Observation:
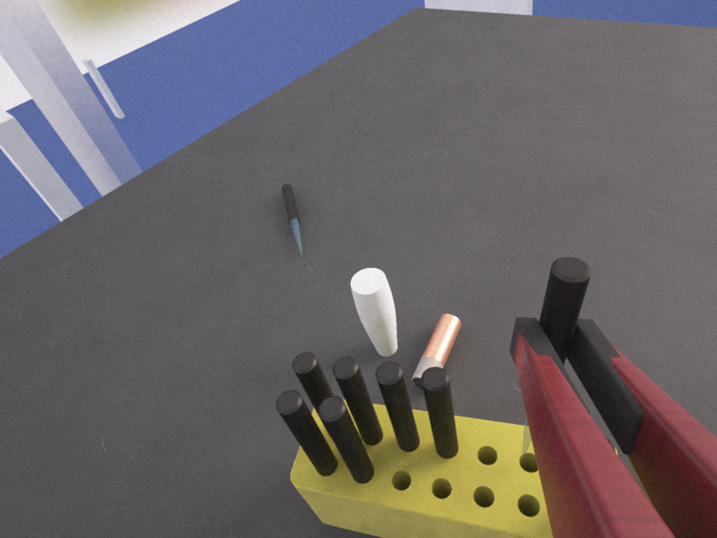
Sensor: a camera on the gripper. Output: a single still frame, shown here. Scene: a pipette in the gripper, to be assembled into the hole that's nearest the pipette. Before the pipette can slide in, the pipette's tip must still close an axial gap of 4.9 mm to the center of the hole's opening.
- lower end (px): [523, 453]
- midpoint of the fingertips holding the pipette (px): [550, 335]
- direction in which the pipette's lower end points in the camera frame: [0.11, 0.74, 0.67]
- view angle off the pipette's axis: 28 degrees
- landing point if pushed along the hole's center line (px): [523, 458]
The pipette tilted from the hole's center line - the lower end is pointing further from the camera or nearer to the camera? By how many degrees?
nearer, 4 degrees
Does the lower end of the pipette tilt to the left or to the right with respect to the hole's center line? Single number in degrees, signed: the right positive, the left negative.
-5
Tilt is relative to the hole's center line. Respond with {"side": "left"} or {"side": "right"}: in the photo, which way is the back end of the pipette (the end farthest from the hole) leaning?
{"side": "right"}
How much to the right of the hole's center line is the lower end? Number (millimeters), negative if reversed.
-2.7
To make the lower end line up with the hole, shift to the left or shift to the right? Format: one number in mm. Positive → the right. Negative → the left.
+2.7
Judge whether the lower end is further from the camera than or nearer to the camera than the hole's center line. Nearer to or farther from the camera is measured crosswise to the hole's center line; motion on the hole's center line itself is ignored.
further
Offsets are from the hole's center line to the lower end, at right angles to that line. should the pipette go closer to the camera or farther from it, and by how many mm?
closer to the camera, 1.2 mm
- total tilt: 6 degrees
